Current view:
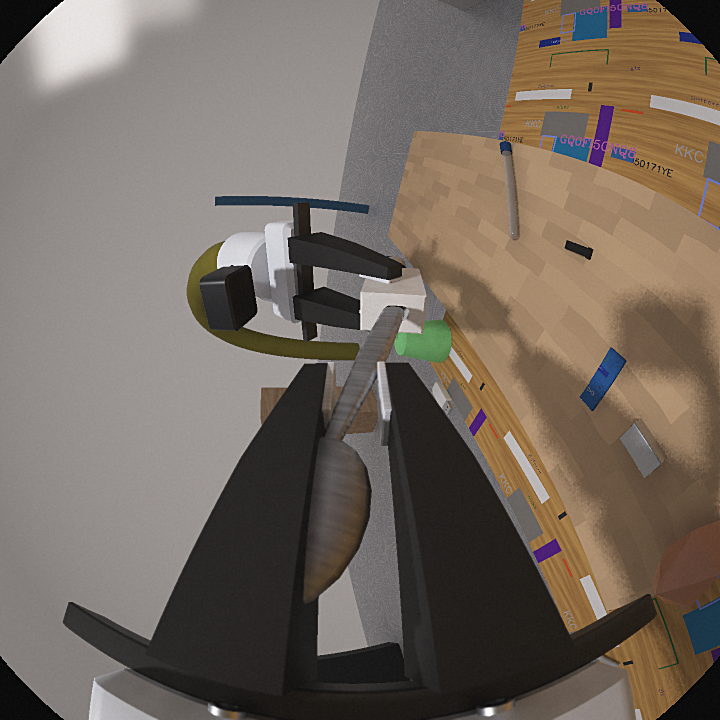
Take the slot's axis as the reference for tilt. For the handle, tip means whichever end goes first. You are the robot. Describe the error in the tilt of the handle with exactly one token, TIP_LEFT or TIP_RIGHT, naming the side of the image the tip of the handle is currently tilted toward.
TIP_RIGHT

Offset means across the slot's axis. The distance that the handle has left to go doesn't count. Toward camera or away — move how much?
4.9 mm away from the camera.

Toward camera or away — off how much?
4.9 mm toward the camera.
